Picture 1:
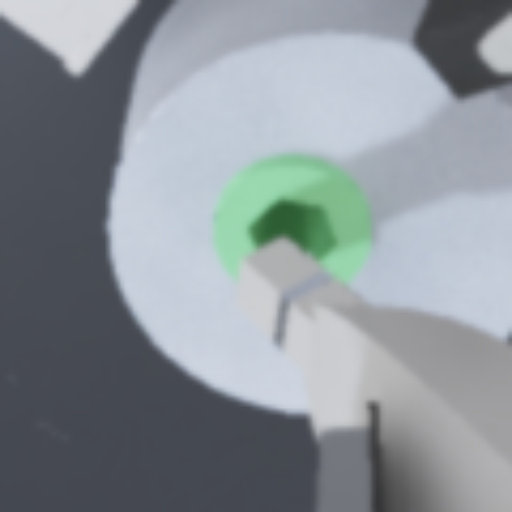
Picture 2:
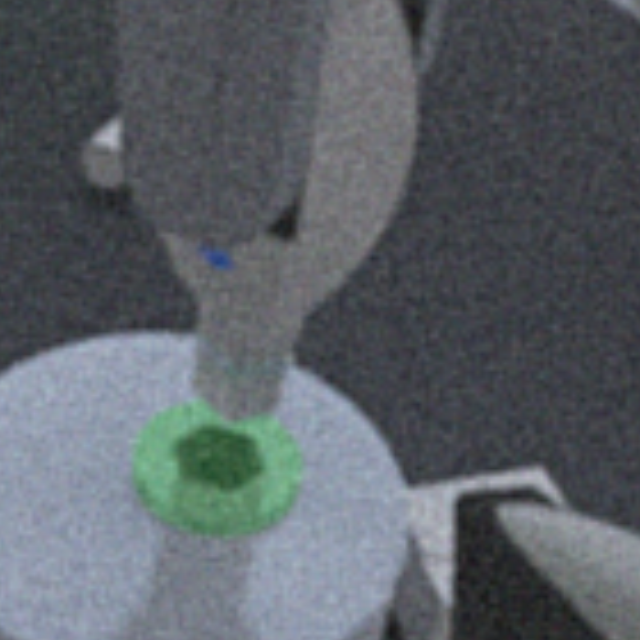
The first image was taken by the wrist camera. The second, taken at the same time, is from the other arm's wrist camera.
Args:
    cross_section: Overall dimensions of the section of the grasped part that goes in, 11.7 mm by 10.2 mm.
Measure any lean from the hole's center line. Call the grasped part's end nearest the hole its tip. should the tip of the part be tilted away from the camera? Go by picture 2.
no
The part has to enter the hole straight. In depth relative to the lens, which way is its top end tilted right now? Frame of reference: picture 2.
Toward the lens
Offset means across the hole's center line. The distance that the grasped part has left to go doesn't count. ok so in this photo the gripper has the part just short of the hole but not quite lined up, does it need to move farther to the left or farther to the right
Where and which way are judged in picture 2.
farther to the left
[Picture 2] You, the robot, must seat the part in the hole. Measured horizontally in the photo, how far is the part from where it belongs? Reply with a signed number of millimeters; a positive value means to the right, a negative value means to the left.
+1.4 mm
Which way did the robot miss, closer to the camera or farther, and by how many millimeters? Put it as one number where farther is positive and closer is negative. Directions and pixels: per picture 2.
+1.8 mm
